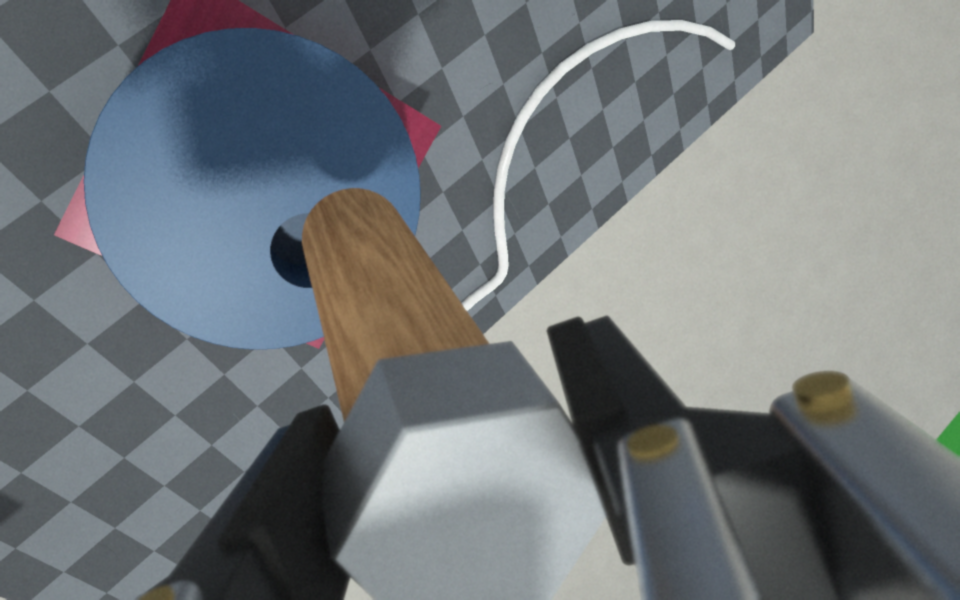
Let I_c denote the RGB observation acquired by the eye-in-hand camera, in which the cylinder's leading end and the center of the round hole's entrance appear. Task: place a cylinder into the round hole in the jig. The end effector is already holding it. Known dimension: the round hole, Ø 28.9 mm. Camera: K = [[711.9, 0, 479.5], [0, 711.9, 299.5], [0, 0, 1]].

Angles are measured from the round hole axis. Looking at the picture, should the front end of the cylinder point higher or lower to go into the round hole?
lower
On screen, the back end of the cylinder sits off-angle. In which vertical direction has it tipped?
Down
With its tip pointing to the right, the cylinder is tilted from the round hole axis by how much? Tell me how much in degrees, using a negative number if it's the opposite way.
+1.0
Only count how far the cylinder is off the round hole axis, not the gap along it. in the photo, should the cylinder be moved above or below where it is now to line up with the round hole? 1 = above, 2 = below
2
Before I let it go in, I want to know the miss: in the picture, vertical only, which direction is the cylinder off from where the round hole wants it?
Up
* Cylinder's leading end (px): (354, 237)
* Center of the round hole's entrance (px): (310, 251)
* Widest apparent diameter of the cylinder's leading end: 103 px
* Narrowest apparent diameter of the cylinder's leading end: 96 px
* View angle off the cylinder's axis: 19.5 deg
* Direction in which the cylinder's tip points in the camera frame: [-0.29, -0.39, 0.88]
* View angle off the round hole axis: 13.8 deg
